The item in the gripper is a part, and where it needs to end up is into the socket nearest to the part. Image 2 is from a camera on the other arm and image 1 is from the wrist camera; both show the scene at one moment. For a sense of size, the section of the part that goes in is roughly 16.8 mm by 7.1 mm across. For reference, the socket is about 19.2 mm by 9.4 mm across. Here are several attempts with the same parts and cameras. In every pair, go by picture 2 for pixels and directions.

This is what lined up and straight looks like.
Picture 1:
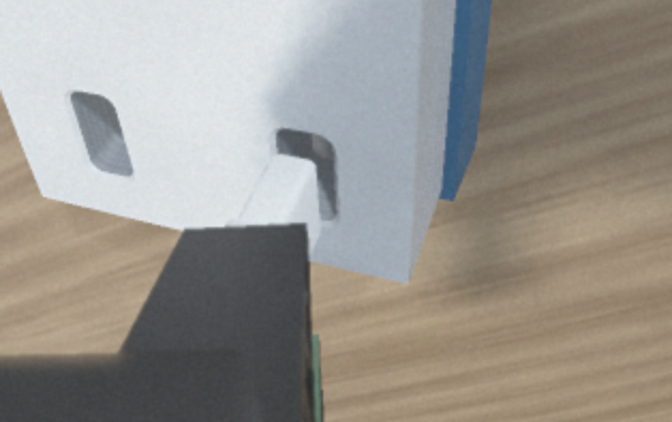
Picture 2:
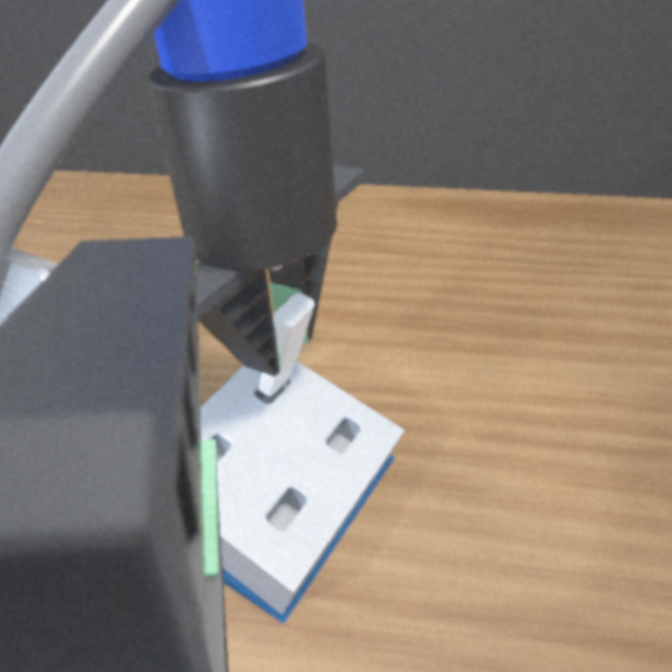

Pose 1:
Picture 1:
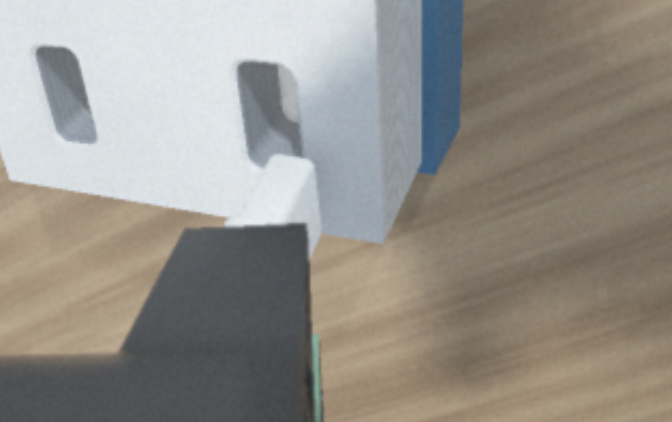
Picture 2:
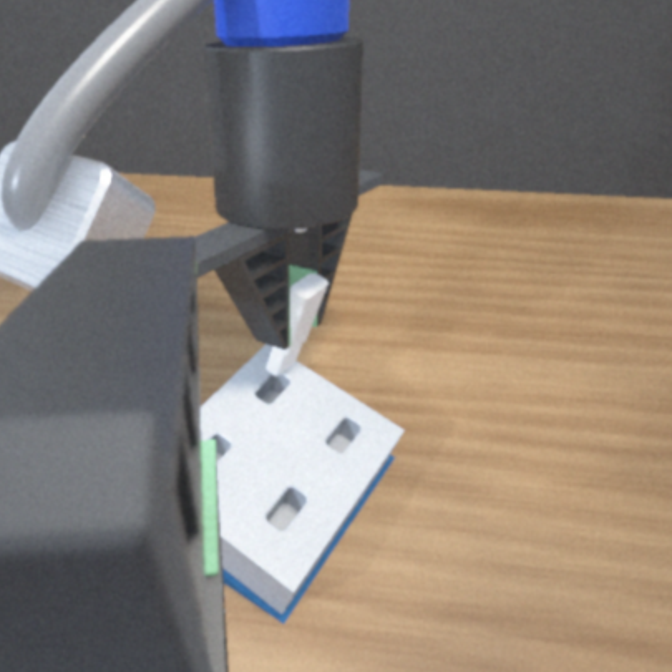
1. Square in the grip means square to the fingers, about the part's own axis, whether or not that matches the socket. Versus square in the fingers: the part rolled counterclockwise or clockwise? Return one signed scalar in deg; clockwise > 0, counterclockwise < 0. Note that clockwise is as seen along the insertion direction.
-1.8

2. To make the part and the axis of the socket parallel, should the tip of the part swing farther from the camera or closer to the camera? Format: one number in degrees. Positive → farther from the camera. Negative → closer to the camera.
7.5

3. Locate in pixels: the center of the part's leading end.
(280, 365)

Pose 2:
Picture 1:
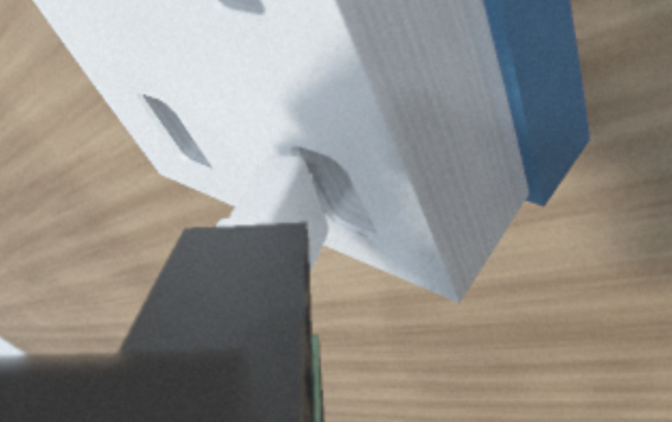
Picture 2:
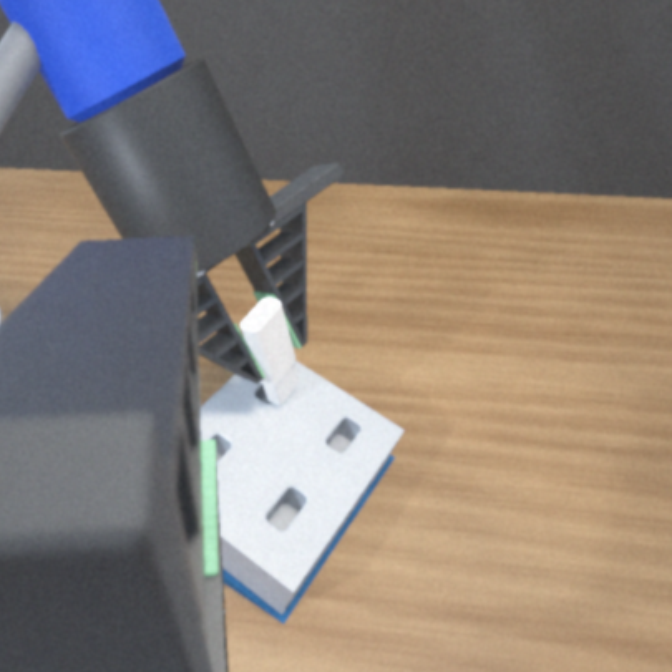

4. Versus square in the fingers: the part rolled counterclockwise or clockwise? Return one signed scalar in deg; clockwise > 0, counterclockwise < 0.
-12.7

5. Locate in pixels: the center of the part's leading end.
(284, 390)

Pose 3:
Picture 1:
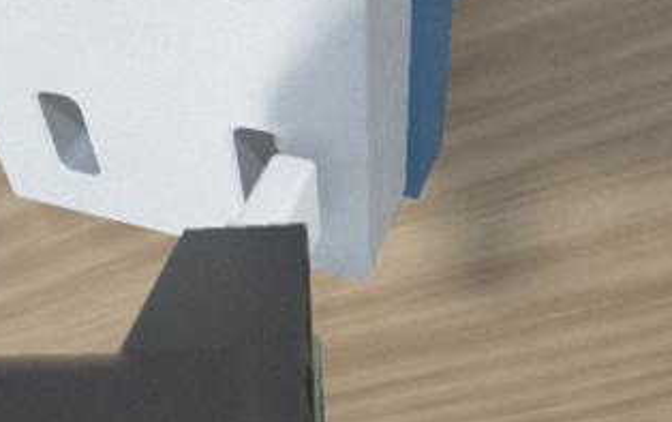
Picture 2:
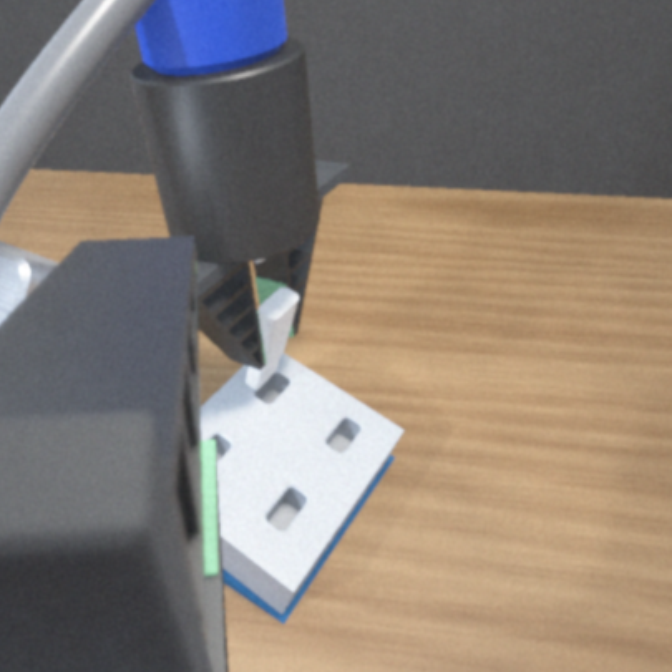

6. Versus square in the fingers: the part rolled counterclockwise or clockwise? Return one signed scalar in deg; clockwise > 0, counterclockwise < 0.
0.0

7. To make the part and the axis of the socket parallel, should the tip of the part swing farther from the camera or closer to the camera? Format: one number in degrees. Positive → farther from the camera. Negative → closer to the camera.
0.0

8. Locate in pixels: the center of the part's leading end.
(261, 376)
